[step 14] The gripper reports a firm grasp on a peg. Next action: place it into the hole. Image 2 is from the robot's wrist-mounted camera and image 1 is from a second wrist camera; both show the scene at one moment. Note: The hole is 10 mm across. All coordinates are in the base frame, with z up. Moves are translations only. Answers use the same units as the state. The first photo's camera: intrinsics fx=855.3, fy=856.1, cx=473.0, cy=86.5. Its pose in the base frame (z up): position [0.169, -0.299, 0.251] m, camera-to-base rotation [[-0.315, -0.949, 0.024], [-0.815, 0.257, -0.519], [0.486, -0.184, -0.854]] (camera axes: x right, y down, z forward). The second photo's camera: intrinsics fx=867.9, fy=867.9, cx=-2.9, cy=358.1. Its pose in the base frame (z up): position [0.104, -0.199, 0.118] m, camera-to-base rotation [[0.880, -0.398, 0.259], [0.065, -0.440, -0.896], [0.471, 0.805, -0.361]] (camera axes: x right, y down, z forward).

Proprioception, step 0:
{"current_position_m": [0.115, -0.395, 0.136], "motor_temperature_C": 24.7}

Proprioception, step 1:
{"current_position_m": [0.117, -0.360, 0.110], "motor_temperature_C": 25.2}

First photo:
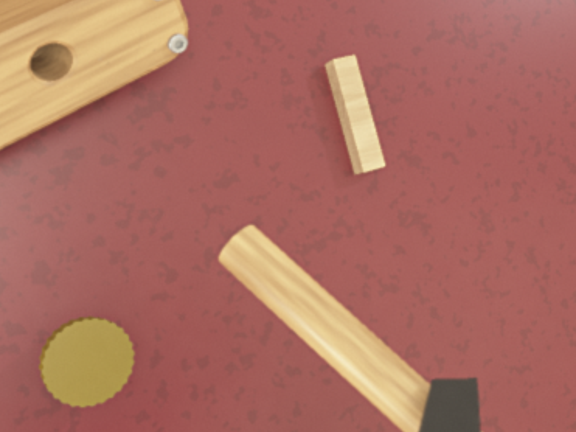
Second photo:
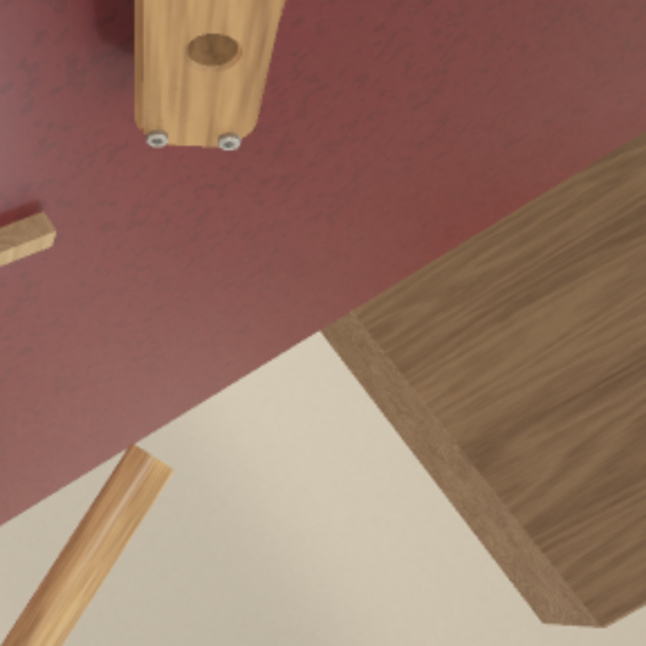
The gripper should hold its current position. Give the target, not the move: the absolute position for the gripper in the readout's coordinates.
[0.117, -0.360, 0.110]
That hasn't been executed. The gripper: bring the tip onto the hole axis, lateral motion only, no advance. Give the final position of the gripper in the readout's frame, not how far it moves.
[0.120, -0.359, 0.113]
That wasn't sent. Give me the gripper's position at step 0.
[0.115, -0.395, 0.136]
